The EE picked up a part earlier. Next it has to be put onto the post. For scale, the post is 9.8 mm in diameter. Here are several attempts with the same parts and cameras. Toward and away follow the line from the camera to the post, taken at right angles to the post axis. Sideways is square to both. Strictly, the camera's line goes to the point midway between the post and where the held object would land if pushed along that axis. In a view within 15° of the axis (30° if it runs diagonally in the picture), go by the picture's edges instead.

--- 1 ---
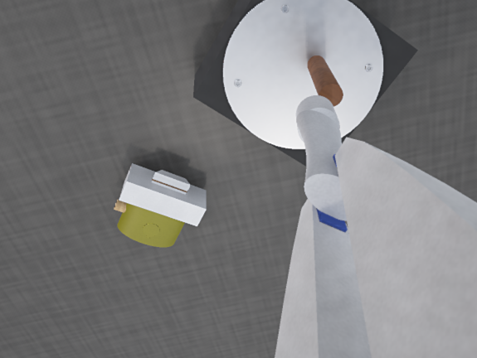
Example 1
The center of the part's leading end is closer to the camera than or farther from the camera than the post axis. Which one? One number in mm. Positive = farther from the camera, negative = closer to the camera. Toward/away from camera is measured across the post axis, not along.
2.1
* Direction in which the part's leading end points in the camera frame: [0.05, -0.44, 0.90]

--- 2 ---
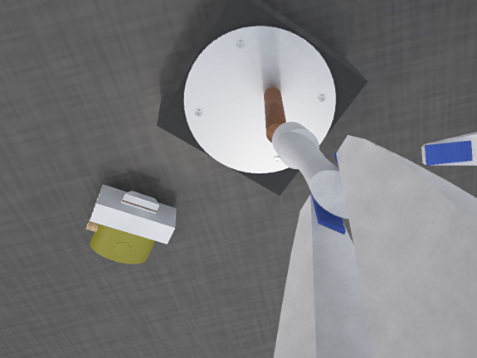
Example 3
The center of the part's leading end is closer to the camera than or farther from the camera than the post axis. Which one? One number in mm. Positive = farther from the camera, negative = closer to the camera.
-1.4
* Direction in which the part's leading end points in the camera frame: [-0.11, -0.29, 0.95]

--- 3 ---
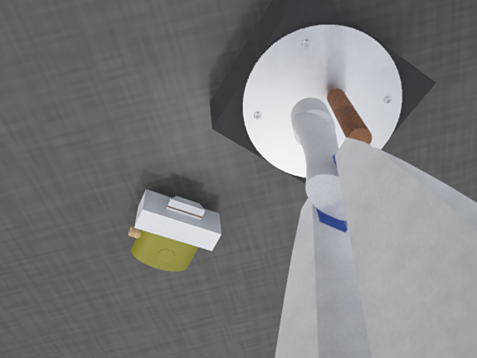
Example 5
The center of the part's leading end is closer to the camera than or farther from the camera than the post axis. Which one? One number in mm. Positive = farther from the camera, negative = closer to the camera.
-19.0
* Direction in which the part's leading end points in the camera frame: [0.01, -0.43, 0.90]

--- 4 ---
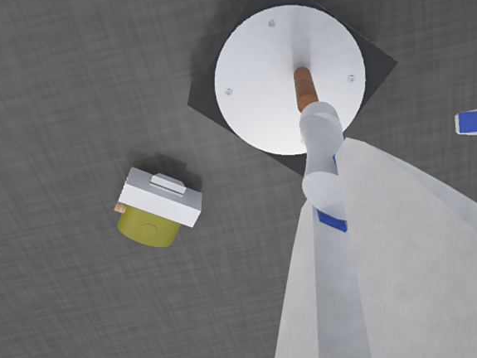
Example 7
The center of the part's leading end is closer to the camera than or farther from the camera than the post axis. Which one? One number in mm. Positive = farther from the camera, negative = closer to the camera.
1.4
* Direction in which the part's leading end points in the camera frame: [0.08, -0.41, 0.91]

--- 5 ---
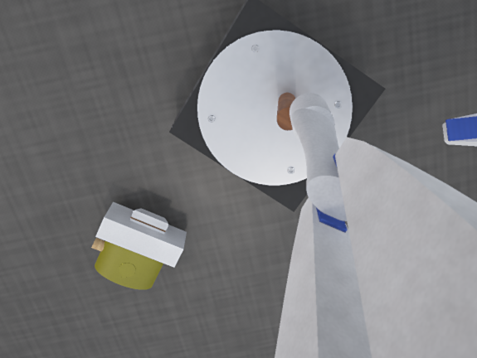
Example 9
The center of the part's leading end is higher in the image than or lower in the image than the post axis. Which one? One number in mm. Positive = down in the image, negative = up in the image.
-4.3
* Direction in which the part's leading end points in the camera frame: [0.00, -0.46, 0.89]

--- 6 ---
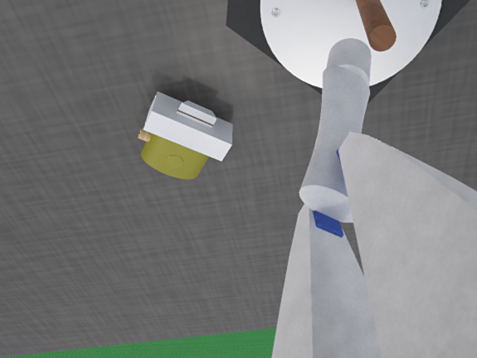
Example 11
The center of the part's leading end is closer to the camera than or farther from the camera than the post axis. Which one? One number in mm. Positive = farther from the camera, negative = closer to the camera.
0.5
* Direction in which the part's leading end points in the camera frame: [0.21, -0.73, 0.65]

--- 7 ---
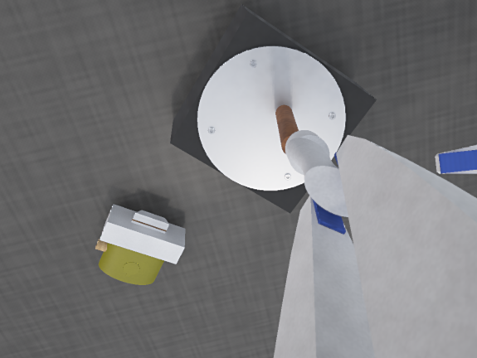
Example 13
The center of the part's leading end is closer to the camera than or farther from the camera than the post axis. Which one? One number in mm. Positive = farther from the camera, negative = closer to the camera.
-2.8
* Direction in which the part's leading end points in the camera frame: [-0.01, -0.23, 0.97]

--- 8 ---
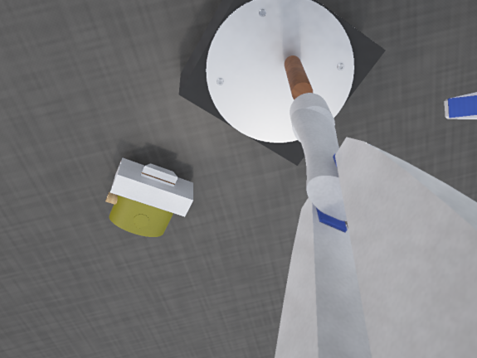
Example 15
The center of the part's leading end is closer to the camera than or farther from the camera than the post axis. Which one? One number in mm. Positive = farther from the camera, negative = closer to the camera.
0.0
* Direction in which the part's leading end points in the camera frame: [0.00, -0.46, 0.89]
